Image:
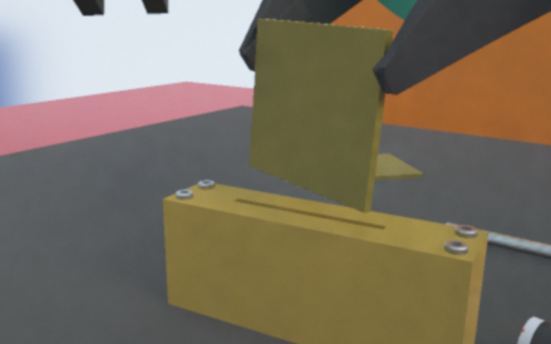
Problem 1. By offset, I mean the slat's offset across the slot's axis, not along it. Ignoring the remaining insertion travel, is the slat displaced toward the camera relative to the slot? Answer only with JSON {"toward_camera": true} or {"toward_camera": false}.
{"toward_camera": true}

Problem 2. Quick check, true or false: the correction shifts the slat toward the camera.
False

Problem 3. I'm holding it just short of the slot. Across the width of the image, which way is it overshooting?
To the left.

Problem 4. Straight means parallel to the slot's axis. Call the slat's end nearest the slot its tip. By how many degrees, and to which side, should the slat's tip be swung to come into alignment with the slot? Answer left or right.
4 degrees, right

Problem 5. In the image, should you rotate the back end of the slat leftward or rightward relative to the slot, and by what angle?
Leftward, 4°

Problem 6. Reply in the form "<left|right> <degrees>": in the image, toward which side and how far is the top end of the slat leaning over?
right 4
